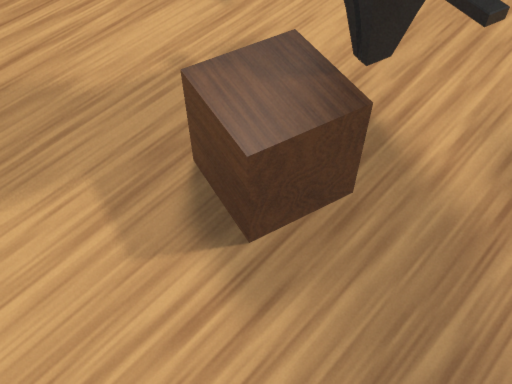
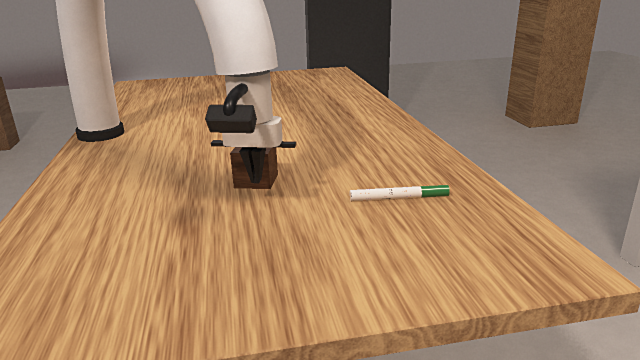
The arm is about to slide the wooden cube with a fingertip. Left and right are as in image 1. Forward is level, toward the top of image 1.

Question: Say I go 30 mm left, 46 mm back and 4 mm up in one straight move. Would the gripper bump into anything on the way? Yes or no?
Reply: Yes
